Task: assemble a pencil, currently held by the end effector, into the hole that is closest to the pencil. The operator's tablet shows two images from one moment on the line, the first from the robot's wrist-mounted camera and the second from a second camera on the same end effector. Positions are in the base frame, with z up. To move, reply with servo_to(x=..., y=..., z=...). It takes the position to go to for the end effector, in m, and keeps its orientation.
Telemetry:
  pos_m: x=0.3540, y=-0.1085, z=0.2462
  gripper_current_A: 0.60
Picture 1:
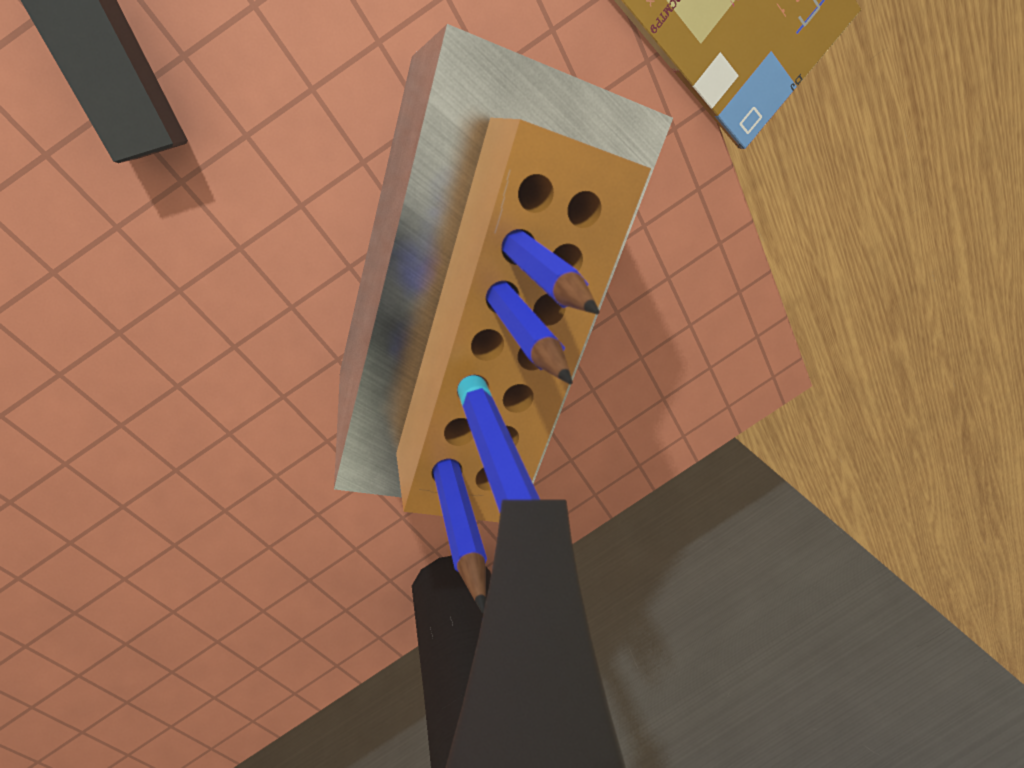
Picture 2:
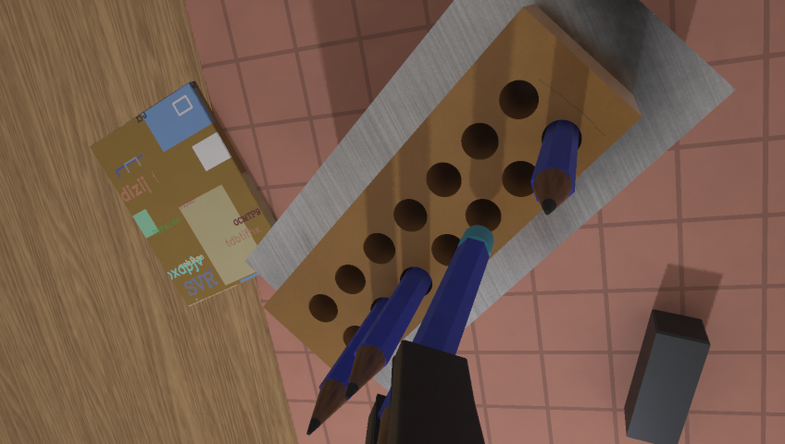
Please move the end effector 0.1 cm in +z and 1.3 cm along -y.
servo_to(x=0.3540, y=-0.1215, z=0.2472)

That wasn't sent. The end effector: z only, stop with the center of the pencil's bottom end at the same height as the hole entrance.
servo_to(x=0.3540, y=-0.1085, z=0.2388)
